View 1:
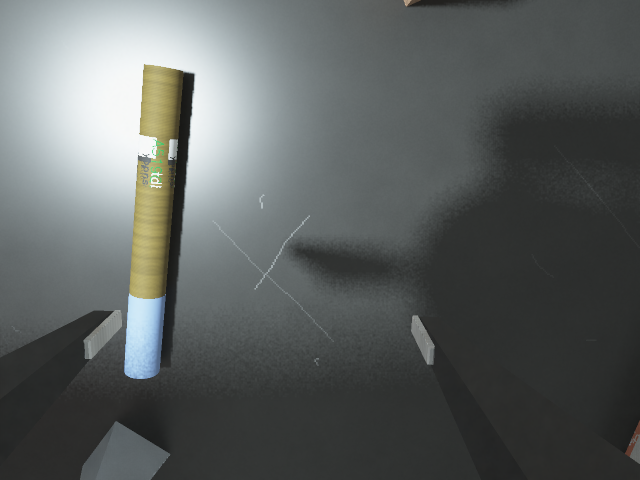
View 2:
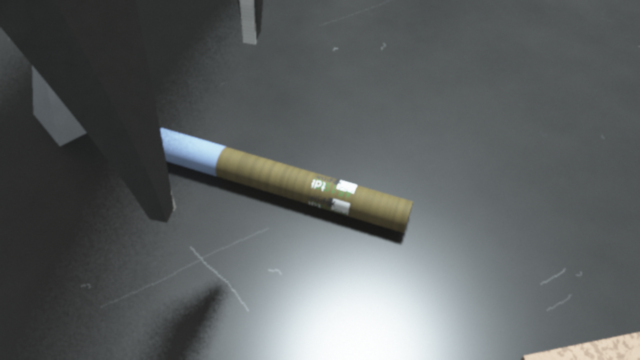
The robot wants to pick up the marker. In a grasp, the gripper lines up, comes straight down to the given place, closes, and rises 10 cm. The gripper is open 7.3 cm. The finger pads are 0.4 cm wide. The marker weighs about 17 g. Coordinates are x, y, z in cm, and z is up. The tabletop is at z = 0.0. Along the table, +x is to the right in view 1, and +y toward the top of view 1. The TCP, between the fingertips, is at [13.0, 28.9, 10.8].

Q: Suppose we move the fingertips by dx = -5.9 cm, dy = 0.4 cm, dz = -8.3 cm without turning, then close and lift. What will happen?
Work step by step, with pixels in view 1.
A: Open fingertips: [53, 231] and [230, 235]
Their height above the table: 2.5 cm
Way in: clear.
Between the pads: nothing. They close 0.8 cm short of it.
Answer: The fingers miss it, and close on air.
